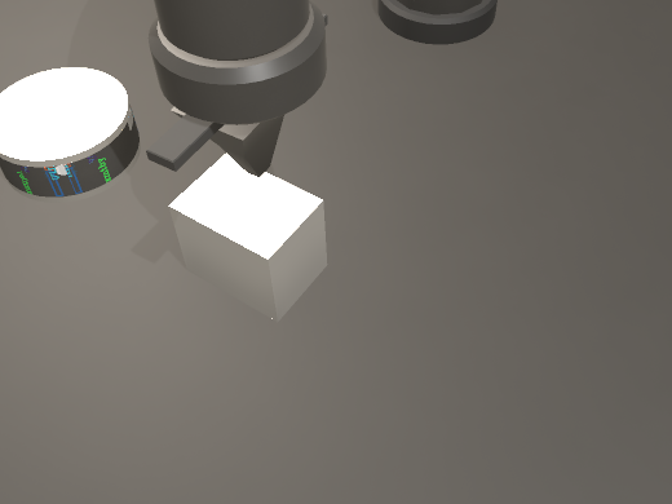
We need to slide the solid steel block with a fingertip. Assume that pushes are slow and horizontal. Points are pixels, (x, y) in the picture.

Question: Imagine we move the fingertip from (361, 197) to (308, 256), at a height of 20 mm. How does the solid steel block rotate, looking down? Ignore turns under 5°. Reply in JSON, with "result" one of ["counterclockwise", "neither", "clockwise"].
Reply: {"result": "clockwise"}
